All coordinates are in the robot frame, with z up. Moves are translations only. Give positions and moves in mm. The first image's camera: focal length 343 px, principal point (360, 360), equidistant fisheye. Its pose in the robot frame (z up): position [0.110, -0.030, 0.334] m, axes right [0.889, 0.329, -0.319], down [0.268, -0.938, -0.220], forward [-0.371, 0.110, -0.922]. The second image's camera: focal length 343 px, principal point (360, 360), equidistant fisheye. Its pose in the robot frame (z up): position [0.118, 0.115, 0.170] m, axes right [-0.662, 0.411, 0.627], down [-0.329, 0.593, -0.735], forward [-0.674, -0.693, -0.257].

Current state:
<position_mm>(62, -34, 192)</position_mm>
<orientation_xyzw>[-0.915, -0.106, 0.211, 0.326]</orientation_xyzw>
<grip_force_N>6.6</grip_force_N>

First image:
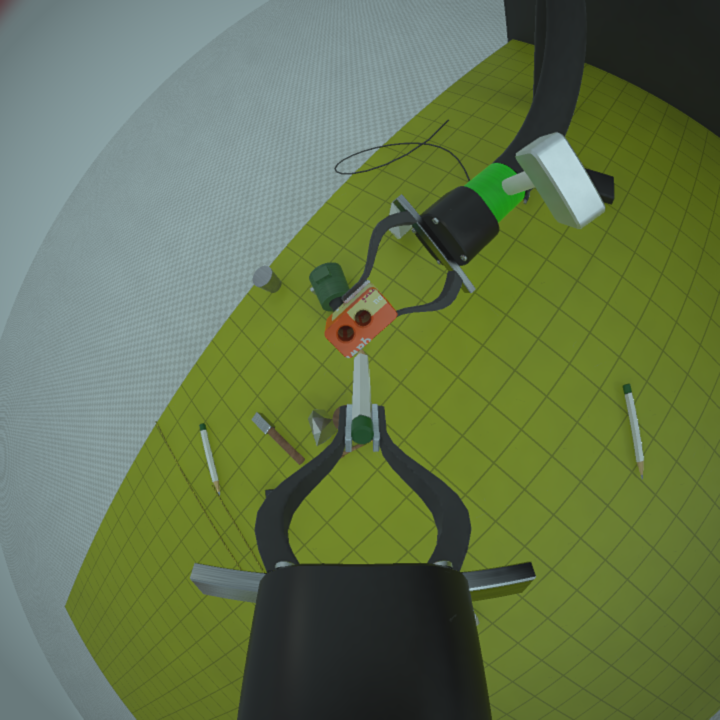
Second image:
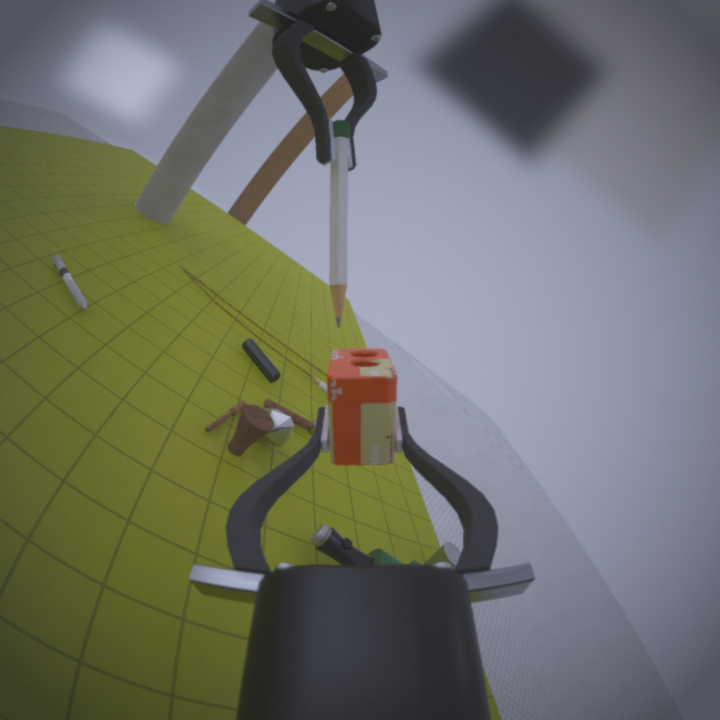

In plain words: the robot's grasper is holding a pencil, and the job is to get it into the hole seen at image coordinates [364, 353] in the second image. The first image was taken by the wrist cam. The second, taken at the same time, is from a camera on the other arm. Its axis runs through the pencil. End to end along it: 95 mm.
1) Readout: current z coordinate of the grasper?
192
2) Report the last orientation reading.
[-0.915, -0.106, 0.211, 0.326]
